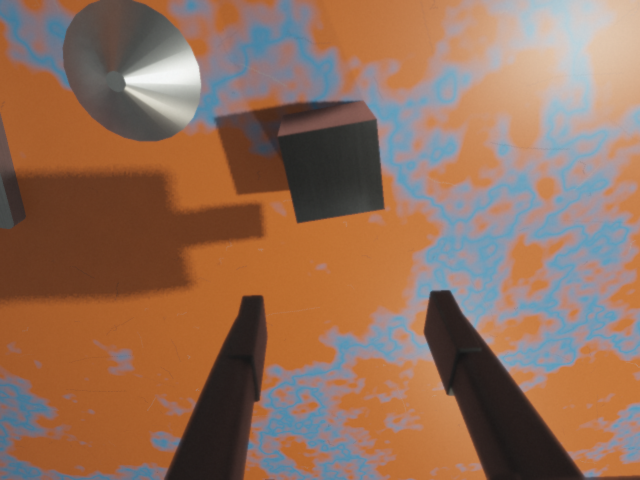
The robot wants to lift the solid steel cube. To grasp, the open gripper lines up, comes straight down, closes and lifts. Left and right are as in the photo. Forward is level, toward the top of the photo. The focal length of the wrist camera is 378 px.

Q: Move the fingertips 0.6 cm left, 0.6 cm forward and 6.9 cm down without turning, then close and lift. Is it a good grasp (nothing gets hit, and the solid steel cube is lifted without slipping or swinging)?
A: No.
